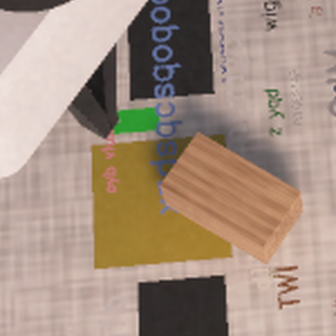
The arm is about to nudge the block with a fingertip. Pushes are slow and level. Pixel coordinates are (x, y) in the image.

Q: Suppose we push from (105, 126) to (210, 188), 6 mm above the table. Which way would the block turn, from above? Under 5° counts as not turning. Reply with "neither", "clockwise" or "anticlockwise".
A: neither

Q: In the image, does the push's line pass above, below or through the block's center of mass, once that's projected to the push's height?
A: Through it

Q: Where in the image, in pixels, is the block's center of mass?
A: (232, 198)

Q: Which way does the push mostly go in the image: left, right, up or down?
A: right
